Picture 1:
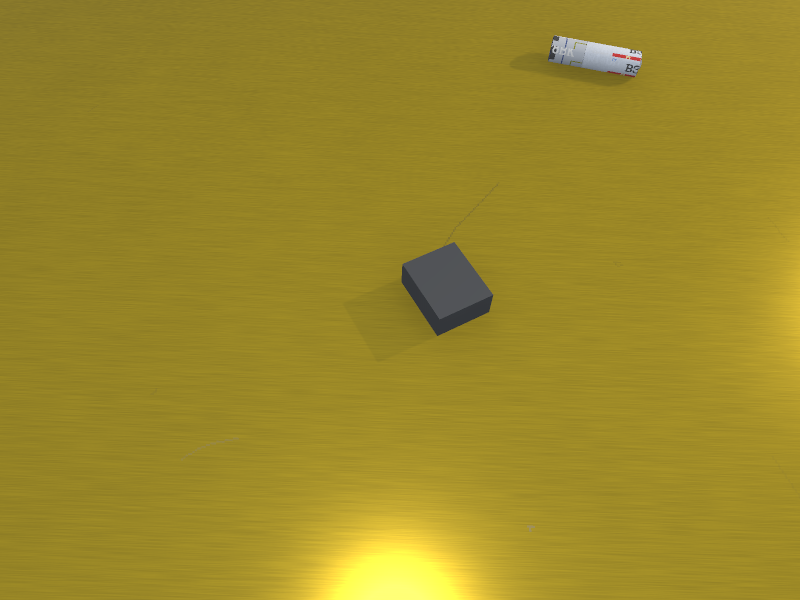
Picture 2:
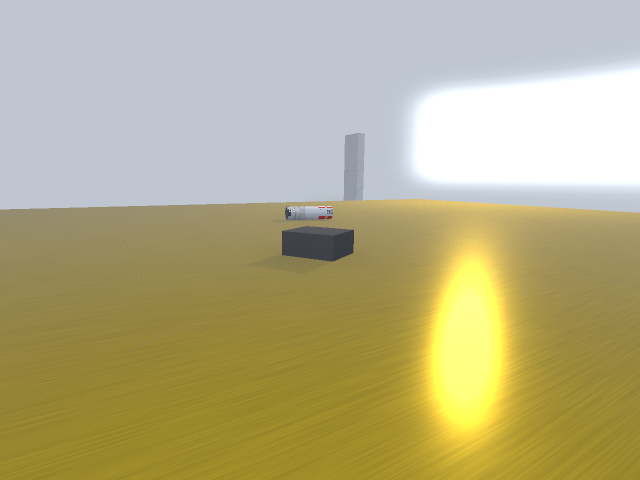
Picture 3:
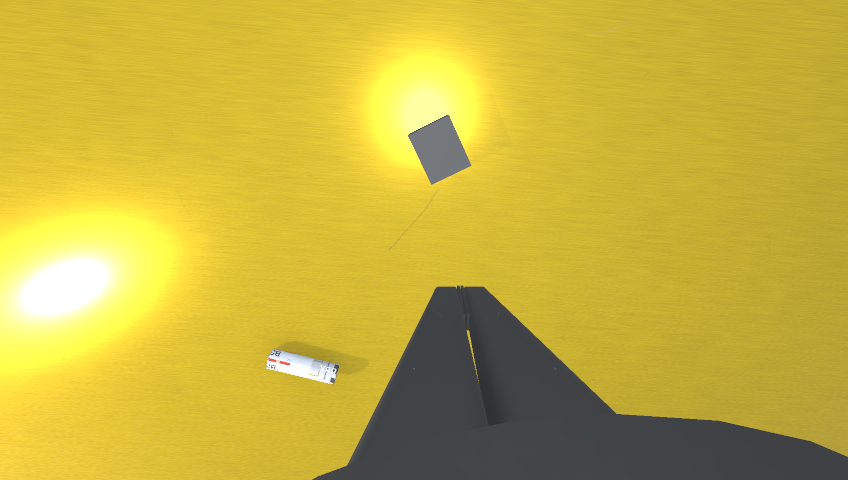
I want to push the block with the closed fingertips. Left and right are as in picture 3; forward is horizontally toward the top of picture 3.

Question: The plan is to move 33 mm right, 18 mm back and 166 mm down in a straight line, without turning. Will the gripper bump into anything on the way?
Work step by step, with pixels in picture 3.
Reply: Path of the gripper's tip: (459, 292) to (484, 204)
Height above the table: 157 mm to -9 mm
After 161 mm, a finger hits the table at (484, 209).
Answer: Yes
